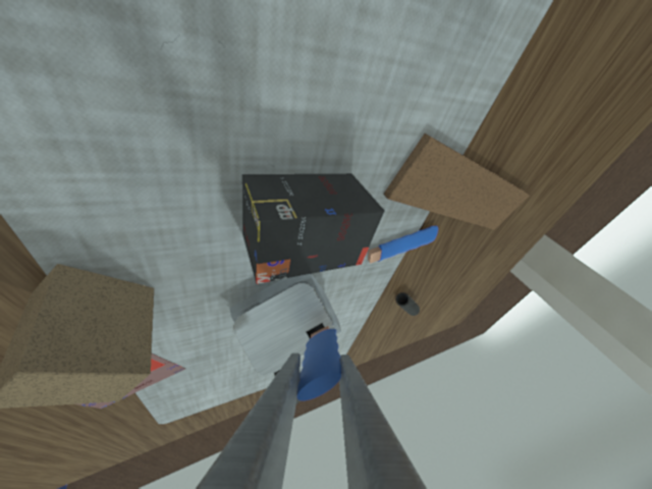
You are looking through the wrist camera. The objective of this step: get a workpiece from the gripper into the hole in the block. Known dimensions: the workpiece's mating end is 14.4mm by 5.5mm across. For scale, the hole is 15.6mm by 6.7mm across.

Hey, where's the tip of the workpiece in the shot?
[321, 333]
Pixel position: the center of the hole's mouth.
[315, 330]
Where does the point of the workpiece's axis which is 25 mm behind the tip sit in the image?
[320, 345]
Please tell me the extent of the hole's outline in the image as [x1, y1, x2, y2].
[305, 322, 326, 339]
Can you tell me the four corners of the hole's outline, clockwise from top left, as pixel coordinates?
[305, 331], [322, 322], [326, 329], [309, 339]
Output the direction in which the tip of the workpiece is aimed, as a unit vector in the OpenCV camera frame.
[0.00, 0.02, 1.00]
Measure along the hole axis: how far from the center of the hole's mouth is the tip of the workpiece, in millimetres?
Hard to tell from this far: roughly 3 to 26 mm. A closer look would help.
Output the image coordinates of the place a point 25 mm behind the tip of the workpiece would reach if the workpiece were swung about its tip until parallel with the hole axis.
[320, 345]
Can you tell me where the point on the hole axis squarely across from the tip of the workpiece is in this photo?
[315, 336]
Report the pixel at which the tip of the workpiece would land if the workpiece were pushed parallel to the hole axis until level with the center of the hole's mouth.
[321, 327]
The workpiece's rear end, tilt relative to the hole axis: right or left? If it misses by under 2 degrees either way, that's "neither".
neither
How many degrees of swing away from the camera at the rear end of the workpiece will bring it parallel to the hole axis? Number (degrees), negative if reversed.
0
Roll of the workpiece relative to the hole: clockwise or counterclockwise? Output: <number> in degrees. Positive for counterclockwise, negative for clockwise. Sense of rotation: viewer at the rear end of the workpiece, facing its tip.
0
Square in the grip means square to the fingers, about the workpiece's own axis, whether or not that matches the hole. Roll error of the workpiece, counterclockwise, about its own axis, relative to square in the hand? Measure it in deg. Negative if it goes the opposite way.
30
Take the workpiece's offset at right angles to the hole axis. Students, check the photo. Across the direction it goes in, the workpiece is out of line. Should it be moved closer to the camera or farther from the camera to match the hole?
Farther
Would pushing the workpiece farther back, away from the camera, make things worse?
No
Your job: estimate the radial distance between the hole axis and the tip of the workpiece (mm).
5 mm
